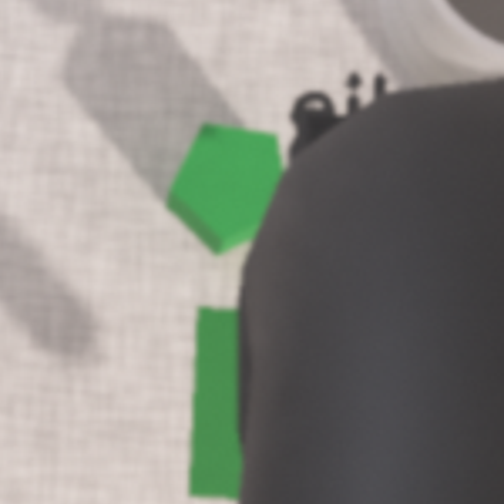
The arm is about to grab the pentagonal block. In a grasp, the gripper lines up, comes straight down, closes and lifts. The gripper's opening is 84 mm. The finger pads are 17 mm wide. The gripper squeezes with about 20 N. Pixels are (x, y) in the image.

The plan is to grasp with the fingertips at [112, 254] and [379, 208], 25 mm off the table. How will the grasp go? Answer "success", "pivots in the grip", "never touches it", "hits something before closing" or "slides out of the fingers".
success
